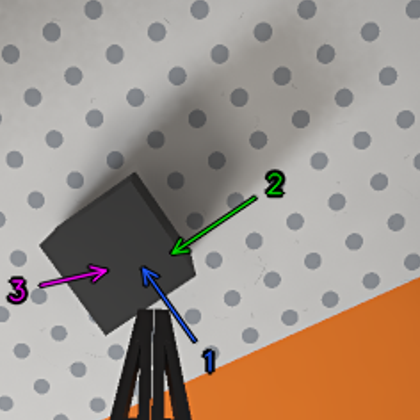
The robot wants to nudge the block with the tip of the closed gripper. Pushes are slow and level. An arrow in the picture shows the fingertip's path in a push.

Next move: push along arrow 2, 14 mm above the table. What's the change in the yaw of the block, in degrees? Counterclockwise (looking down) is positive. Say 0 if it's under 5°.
-26
